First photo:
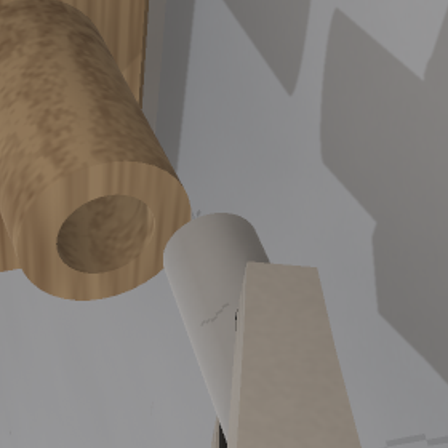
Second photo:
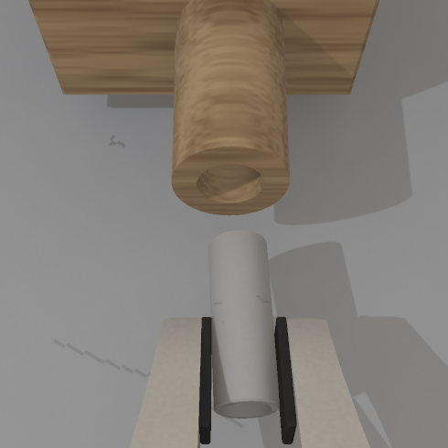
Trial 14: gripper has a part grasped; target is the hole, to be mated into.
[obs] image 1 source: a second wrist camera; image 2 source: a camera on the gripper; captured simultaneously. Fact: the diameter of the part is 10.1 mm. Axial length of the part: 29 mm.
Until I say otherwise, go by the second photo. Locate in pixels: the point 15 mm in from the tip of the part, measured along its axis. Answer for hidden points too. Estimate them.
(242, 326)

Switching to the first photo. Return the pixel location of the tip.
(210, 251)

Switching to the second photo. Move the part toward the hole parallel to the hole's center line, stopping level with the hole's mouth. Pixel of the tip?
(237, 214)

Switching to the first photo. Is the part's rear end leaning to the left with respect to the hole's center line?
yes

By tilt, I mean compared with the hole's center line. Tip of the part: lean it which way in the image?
Left

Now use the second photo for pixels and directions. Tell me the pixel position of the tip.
(237, 247)

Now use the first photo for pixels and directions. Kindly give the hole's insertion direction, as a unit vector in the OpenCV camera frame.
[-0.37, -0.76, 0.54]

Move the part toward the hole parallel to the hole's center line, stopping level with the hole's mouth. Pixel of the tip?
(188, 211)

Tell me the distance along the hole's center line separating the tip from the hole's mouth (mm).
6.3

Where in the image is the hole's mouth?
(106, 235)

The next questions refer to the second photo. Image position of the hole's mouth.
(230, 184)

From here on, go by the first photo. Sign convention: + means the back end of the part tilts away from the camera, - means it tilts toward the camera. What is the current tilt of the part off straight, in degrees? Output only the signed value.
-4

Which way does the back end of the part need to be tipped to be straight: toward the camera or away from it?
The back end needs to be tipped away from the camera.

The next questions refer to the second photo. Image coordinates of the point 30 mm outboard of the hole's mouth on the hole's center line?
(231, 366)

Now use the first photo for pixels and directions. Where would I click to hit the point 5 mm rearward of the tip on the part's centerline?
(224, 285)

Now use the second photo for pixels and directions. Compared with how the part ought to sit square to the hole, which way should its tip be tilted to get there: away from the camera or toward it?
Toward it
